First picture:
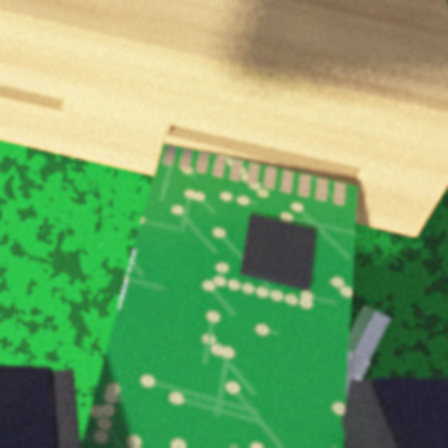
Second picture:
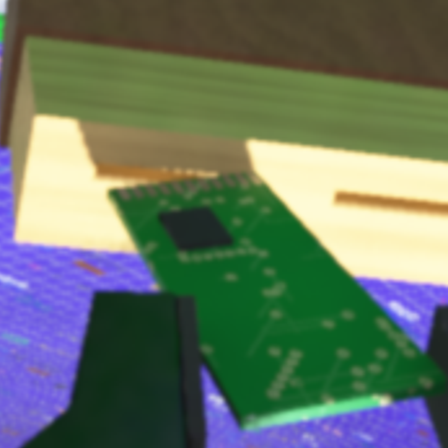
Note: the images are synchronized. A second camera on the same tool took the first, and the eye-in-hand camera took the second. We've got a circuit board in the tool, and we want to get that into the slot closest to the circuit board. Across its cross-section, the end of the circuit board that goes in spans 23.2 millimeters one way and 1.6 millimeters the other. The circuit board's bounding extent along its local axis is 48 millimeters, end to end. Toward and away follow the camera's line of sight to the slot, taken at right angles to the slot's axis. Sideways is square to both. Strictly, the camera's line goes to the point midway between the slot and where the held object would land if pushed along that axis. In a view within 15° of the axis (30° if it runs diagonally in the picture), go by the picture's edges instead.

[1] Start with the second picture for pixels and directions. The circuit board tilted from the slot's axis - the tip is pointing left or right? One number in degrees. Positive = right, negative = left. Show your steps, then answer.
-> Tip at (182, 183)
30 mm back along its center line: (271, 302)
If it were straight, that would be at (232, 303)
The difference has a component of 36.5 px right
At about 8.55 px/mm, that's 36.5 / 8.55 = 4.3 mm
Its back end leans asin(4.3 / 30) = 8° that way, so its tip points left
=> -8
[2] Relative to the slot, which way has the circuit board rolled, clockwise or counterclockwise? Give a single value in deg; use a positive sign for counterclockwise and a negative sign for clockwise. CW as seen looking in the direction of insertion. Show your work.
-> Across its tip, its midline runs from (105, 192) to (255, 175)
Matched to the slot, that would run from (107, 181) to (253, 186)
So it's rolled about 9° counterclockwise
=> +9
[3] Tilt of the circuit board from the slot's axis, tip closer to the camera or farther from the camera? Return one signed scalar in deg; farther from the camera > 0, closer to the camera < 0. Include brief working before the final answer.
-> Tip at (182, 183)
30 mm back along its center line: (271, 302)
If it were straight, that would be at (232, 303)
The difference has a component of 15.8 px farther from the camera
At about 7.34 px/mm, that's 15.8 / 7.34 = 2.2 mm
Its back end leans asin(2.2 / 30) = 4° that way, so its tip points closer to the camera
=> -4
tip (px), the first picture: (257, 167)
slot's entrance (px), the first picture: (264, 155)
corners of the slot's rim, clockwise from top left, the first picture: (172, 128), (361, 172), (356, 183), (167, 139)
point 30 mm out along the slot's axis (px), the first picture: (281, 358)
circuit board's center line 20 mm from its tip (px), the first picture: (237, 289)
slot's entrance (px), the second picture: (173, 179)
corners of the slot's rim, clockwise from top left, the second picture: (96, 164), (251, 181), (248, 193), (94, 176)
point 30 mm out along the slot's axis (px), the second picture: (221, 296)
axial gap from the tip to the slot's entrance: 2.0 mm
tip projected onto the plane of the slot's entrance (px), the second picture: (179, 177)
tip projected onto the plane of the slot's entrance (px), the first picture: (256, 156)
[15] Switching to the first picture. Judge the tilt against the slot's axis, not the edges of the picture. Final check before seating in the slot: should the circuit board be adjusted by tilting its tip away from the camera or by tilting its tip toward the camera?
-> It should be adjusted by tilting its tip 3° toward the camera.
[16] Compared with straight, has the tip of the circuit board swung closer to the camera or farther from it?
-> farther
